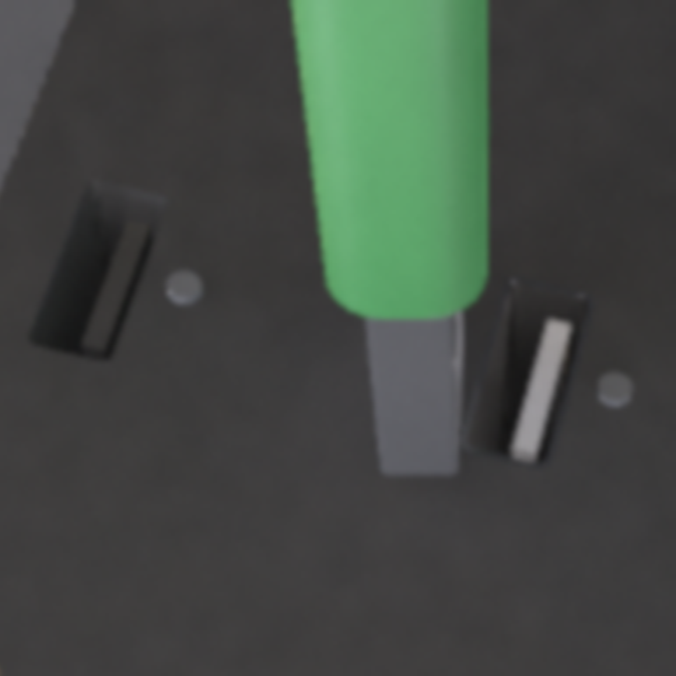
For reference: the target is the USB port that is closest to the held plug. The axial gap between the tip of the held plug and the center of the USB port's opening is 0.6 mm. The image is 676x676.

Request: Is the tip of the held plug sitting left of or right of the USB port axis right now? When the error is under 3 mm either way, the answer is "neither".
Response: Left

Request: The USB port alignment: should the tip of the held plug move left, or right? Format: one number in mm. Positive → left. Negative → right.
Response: -6.2

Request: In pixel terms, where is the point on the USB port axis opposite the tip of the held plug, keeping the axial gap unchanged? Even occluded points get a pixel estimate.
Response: [529, 363]

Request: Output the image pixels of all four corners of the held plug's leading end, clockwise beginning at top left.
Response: [386, 317], [461, 317], [459, 477], [380, 477]

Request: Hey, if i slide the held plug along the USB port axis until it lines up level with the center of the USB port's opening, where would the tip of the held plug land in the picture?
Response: [421, 403]

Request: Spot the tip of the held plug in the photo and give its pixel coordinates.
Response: [421, 395]

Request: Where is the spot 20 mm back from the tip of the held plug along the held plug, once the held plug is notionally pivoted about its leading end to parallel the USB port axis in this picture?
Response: [423, 67]

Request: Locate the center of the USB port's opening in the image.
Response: [528, 371]

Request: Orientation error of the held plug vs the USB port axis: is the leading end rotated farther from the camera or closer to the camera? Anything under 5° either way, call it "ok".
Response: ok

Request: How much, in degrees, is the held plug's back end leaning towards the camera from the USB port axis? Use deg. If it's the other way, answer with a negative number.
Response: -4

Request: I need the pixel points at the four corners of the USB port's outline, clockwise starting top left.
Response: [511, 280], [590, 299], [545, 465], [464, 446]

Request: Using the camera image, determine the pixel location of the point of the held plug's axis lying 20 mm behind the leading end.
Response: [398, 45]

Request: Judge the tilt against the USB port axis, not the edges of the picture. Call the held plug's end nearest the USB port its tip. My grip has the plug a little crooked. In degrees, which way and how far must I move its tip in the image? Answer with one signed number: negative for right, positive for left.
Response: 3°

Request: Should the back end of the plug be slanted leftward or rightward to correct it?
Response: It should be slanted rightward.

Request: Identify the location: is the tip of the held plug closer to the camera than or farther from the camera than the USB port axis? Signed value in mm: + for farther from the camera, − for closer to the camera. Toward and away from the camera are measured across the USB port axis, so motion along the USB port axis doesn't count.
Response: -2.8

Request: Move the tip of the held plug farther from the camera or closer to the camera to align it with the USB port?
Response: Farther

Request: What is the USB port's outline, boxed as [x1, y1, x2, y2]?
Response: [464, 280, 590, 465]

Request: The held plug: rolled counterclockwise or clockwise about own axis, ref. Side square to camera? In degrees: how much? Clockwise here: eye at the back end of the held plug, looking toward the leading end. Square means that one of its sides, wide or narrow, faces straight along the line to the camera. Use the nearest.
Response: Clockwise, 4°

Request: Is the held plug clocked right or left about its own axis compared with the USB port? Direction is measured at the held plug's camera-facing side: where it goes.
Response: Right

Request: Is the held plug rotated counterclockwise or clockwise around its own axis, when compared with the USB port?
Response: Counterclockwise
